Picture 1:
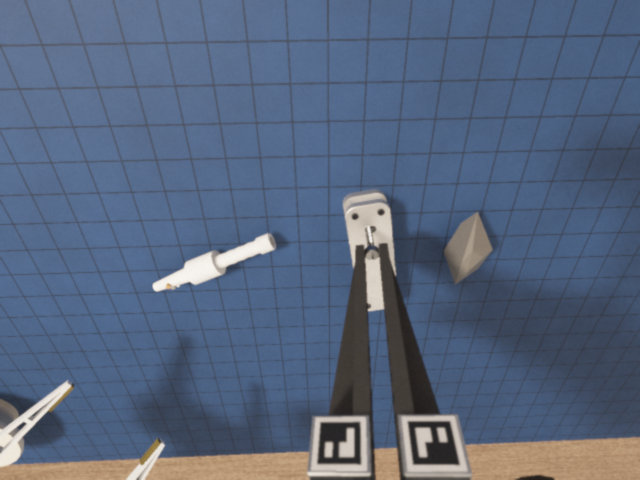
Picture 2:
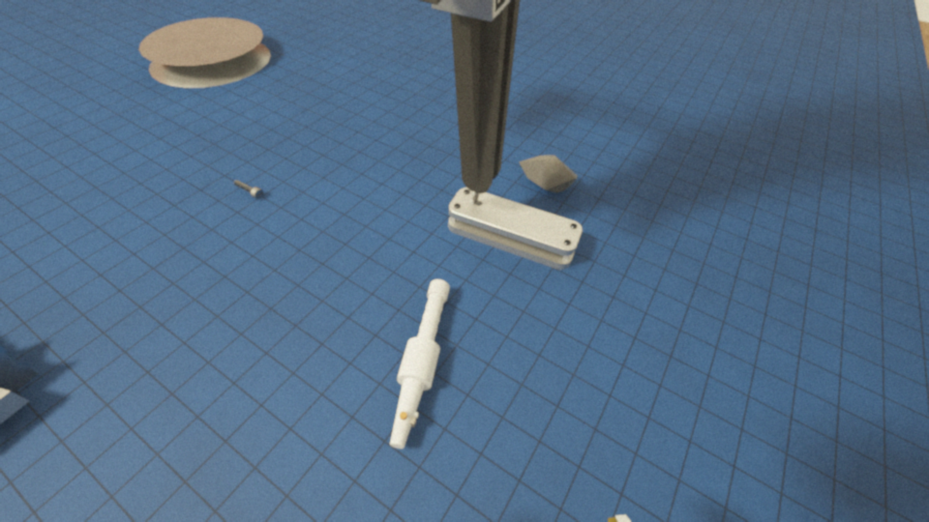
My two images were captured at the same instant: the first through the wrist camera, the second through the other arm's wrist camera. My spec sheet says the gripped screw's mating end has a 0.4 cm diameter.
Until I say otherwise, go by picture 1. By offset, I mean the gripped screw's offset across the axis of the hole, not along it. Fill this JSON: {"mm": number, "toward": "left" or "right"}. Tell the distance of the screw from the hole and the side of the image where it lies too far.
{"mm": 2.3, "toward": "left"}

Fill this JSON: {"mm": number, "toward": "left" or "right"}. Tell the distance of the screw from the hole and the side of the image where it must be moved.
{"mm": 2.3, "toward": "right"}

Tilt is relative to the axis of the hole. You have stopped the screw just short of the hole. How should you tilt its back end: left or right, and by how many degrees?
Right, 3°

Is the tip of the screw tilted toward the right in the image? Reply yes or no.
yes

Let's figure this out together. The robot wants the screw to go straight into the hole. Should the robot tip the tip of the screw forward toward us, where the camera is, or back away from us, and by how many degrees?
Back away from us, 7 degrees.

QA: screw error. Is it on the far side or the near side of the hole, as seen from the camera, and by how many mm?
Near side, 2.3 mm
